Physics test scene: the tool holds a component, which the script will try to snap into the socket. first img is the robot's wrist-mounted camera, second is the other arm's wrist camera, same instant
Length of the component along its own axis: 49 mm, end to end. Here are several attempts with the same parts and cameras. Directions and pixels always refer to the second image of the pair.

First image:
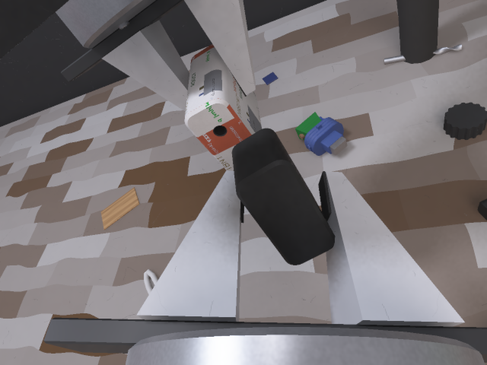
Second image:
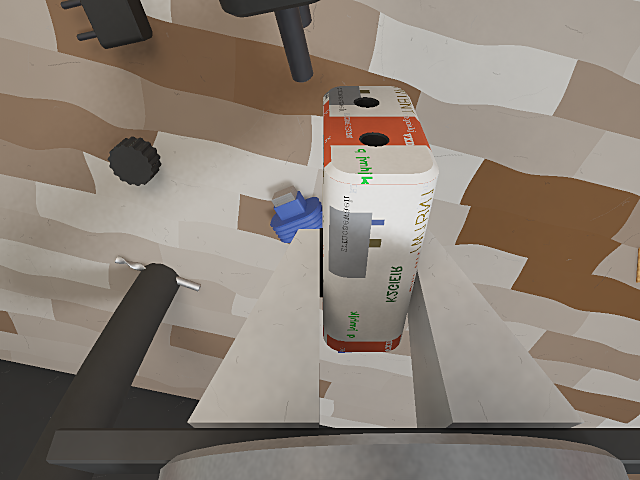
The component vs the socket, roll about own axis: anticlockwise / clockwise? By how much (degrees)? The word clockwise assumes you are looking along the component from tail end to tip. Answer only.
0.0°
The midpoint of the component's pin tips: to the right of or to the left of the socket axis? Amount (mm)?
15.3 mm left
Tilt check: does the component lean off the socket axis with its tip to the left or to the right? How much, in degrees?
9.6° right
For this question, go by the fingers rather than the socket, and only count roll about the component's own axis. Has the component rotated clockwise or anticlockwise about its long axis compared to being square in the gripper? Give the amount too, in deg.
31.7° anticlockwise

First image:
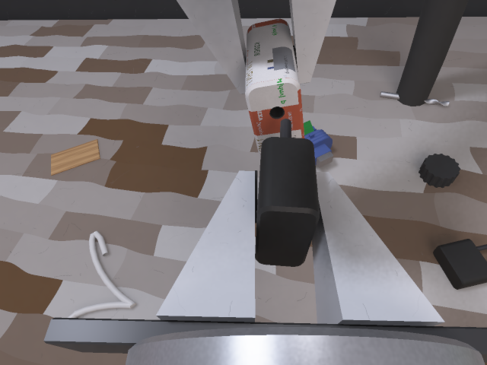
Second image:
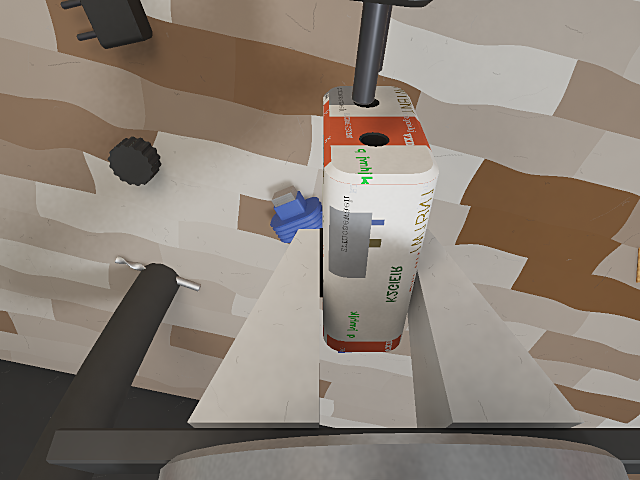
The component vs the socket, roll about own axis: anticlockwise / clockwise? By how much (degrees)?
11.4° clockwise
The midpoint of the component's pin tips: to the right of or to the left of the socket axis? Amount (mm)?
1.1 mm left
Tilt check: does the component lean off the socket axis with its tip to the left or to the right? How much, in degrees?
3.8° left
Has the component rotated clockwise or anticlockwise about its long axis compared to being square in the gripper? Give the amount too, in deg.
0.0°
